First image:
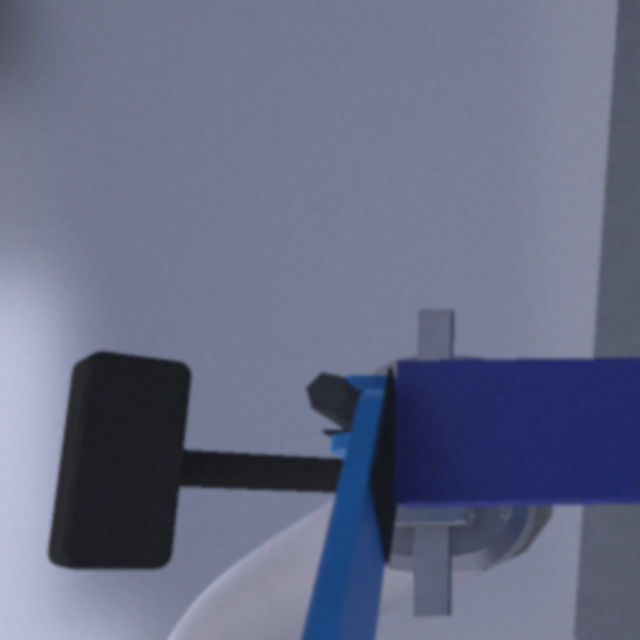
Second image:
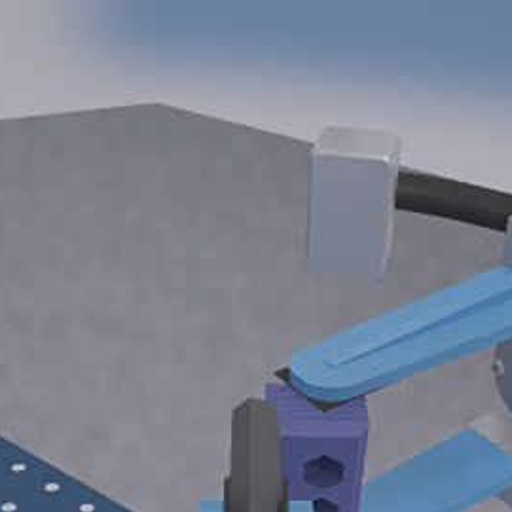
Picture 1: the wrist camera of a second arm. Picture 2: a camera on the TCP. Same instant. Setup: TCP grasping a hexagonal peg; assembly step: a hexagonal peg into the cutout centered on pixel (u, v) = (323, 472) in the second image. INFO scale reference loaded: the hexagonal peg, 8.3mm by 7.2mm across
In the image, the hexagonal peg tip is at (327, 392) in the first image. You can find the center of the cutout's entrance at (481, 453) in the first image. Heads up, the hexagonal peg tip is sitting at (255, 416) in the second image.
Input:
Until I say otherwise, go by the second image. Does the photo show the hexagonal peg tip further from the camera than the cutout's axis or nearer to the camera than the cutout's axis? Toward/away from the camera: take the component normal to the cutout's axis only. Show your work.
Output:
Tip at (255, 416), cutout at (323, 472)
Gap along the axis ≈ 23.4 mm
Pushed straight in, it lands at (255, 344)
Its miss has a component of 131.5 px nearer to the camera
Scale that way ≈ 4.08 px/mm
Offset = 131.5 / 4.08 = 32.2 mm
So: Nearer
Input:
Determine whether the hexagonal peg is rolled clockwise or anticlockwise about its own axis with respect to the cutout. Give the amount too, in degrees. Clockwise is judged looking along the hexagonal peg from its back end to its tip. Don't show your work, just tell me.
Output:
13 degrees anticlockwise
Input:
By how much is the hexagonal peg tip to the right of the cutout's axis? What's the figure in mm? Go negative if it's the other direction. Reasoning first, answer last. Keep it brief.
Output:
Tip at (255, 416), cutout at (323, 472)
Gap along the axis ≈ 23.4 mm
Pushed straight in, it lands at (255, 344)
Its miss has a component of 60.9 px to the left
Scale that way ≈ 5.0 px/mm
Offset = 60.9 / 5.0 = 12.2 mm
So: -12.2
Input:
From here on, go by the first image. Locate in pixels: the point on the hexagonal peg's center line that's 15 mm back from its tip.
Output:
(343, 405)
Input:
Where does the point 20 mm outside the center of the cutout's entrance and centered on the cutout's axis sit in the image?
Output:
(488, 465)
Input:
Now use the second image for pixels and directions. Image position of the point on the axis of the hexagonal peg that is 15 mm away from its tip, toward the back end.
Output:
(255, 472)
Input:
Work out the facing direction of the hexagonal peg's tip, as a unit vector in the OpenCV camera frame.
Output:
[-0.03, -0.62, 0.79]
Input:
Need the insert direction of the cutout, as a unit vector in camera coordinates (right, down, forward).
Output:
[-0.03, -0.62, 0.79]
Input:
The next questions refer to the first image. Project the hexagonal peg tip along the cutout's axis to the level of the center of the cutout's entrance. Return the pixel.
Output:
(294, 366)
